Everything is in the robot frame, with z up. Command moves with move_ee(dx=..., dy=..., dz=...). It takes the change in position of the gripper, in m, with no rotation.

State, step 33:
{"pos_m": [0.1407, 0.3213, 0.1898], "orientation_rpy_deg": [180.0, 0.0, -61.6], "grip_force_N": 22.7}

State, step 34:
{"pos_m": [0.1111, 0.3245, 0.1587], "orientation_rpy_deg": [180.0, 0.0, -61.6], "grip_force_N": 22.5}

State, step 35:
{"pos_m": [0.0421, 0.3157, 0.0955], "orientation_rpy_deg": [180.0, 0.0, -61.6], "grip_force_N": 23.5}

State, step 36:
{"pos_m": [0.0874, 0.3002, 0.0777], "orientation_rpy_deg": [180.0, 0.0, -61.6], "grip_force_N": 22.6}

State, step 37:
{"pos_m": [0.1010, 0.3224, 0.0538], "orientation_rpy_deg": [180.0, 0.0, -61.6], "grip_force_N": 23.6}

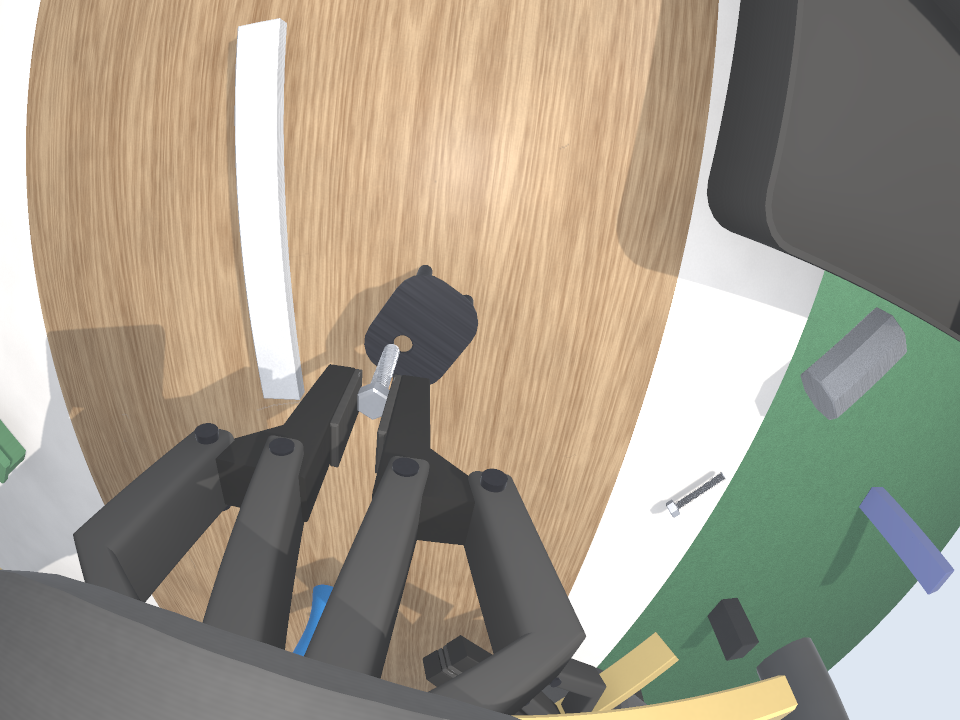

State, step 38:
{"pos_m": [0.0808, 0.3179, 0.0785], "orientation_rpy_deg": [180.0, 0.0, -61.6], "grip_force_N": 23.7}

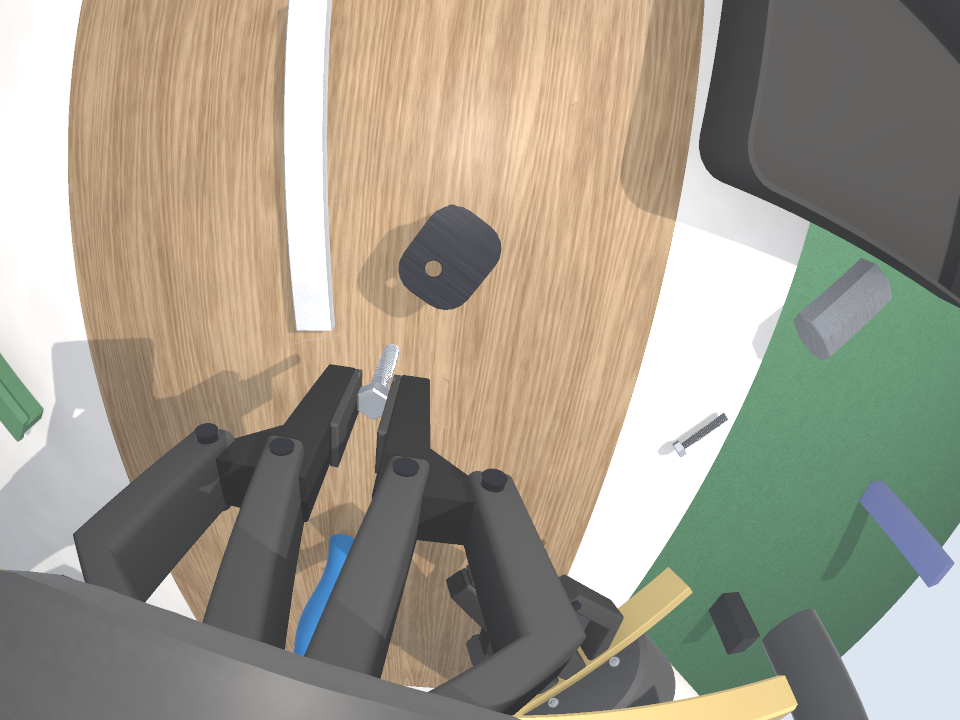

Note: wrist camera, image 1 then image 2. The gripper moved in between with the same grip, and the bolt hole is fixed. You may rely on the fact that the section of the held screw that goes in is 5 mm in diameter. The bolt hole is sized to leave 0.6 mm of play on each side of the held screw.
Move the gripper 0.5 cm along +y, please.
move_ee(dx=0.0000, dy=0.0050, dz=0.0000)
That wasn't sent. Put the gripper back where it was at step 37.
move_ee(dx=0.0202, dy=0.0045, dz=-0.0247)
